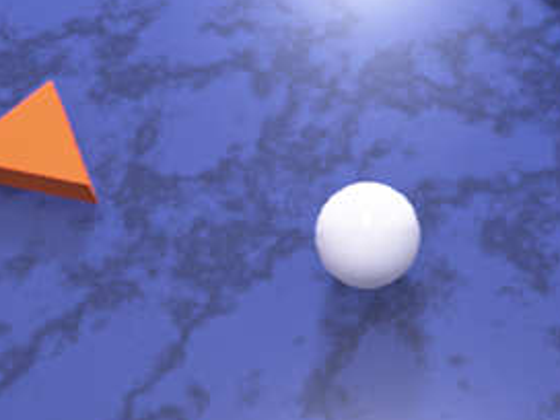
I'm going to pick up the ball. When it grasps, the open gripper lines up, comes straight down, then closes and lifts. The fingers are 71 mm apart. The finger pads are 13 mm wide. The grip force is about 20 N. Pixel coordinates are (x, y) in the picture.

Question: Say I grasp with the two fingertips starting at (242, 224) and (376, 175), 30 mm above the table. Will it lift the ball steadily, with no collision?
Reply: No
